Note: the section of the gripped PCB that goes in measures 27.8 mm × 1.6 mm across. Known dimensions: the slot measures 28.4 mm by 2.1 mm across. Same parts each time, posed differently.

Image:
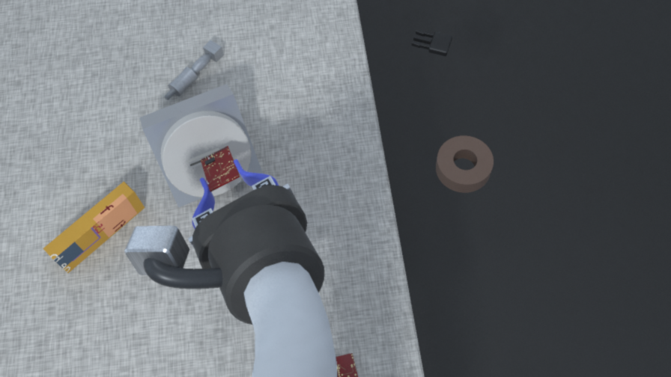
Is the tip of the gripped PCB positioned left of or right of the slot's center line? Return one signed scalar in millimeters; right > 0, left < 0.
10.5

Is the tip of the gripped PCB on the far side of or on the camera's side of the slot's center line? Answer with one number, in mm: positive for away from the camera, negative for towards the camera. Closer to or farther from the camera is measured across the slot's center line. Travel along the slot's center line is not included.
-6.0

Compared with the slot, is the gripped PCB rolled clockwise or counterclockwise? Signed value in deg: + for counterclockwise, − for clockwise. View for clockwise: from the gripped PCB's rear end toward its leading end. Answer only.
7

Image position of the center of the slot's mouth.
(204, 159)

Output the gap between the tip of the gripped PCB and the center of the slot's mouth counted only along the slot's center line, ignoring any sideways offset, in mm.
8.3

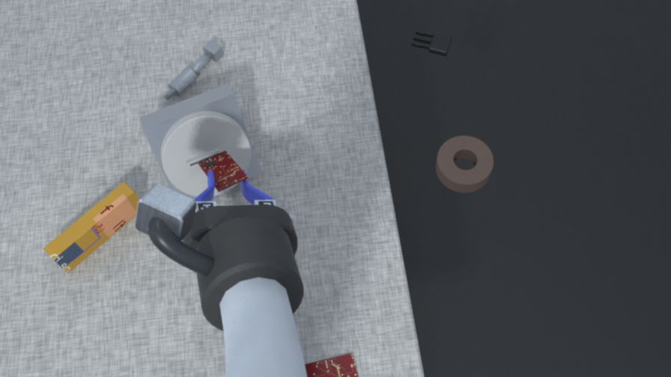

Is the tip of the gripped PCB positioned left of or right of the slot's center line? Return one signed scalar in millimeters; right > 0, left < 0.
6.9

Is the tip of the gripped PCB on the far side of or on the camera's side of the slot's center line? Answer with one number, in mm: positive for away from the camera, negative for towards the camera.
-0.7

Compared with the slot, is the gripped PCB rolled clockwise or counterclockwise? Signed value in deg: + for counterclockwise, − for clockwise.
0

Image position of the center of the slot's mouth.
(204, 159)

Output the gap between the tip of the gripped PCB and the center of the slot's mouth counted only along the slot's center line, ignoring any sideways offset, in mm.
3.0

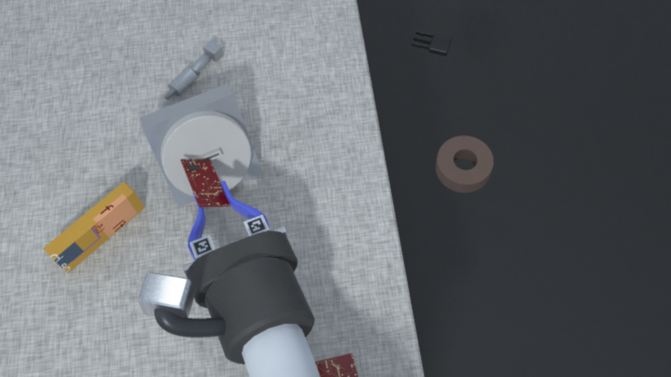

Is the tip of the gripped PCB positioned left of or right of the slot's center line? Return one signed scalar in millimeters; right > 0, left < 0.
-7.8

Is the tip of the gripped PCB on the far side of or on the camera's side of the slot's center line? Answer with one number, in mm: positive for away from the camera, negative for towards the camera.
-5.2

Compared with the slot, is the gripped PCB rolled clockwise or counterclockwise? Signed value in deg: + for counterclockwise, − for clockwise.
-30

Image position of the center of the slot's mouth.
(204, 159)

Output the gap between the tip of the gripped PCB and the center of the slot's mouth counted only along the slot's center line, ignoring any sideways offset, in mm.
3.9

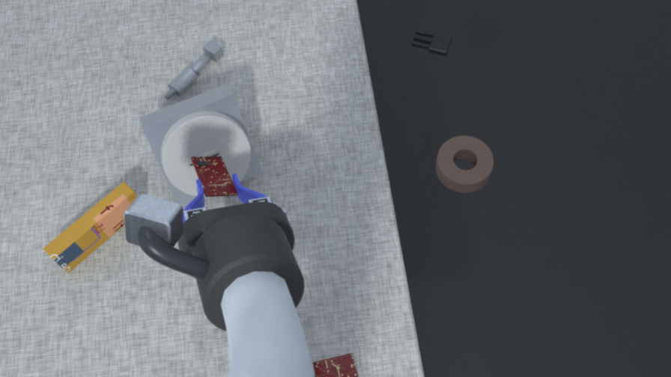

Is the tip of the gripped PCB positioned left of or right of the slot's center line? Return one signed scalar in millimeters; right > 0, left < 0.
2.0

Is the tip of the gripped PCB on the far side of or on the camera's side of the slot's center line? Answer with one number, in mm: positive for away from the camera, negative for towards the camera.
-3.6

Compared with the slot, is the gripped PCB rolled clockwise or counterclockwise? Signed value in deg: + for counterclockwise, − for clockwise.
-24

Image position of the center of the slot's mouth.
(204, 159)

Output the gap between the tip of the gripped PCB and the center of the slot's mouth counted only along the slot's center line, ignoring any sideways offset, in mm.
3.7

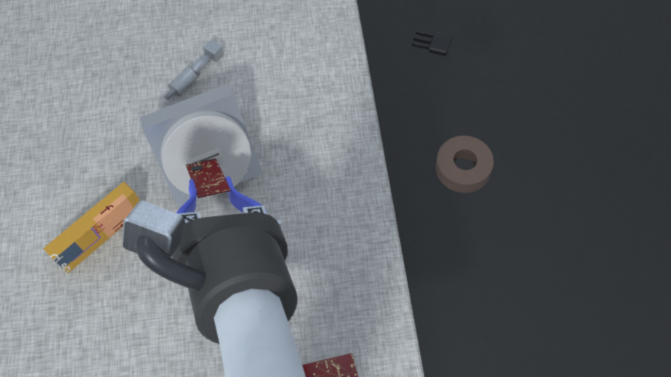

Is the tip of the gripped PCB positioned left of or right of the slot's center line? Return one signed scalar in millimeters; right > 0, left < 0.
-3.9

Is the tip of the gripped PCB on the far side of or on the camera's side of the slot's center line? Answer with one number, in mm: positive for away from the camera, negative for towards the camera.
-3.4

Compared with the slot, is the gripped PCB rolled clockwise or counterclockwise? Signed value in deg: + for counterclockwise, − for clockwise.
-11

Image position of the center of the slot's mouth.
(204, 159)

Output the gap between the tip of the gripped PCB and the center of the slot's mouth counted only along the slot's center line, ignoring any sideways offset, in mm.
8.9

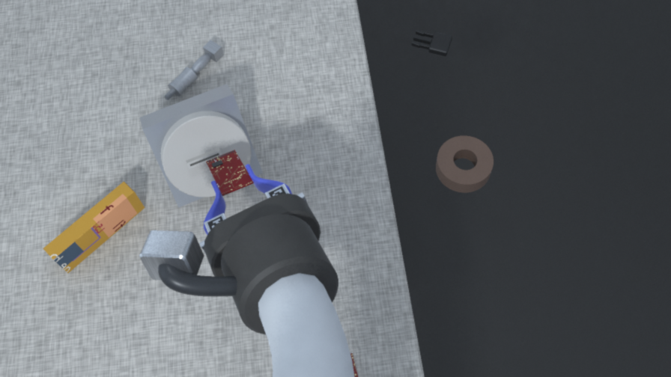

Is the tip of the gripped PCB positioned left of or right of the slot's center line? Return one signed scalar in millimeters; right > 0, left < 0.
14.4

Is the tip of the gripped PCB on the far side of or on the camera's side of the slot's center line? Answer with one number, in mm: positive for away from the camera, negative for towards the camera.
-5.4

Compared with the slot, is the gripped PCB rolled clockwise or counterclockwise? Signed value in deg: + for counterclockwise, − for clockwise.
-1

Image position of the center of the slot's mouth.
(204, 159)

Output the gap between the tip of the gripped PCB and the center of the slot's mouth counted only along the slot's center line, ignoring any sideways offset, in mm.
18.0

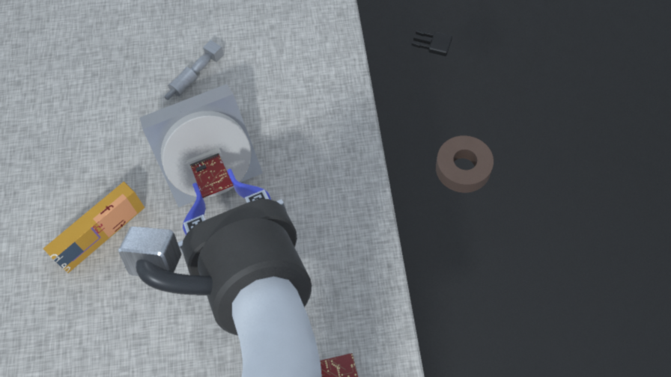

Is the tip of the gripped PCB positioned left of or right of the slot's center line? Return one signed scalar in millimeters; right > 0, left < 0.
0.0

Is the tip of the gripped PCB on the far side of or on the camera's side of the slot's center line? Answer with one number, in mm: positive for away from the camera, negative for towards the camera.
0.0

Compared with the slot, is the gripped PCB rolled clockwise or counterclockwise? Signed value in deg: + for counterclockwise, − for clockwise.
0

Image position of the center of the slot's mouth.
(204, 159)

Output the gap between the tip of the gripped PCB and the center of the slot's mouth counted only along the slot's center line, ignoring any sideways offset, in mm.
3.2
